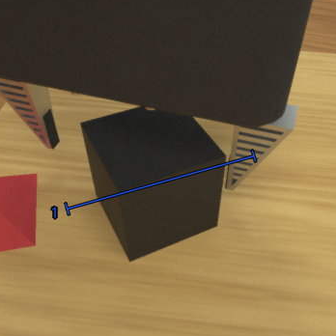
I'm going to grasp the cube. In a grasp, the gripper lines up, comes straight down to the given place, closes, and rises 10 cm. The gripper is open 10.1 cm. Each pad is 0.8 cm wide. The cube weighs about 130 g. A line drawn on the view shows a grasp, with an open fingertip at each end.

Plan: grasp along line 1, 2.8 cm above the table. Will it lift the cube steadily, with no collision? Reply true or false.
true
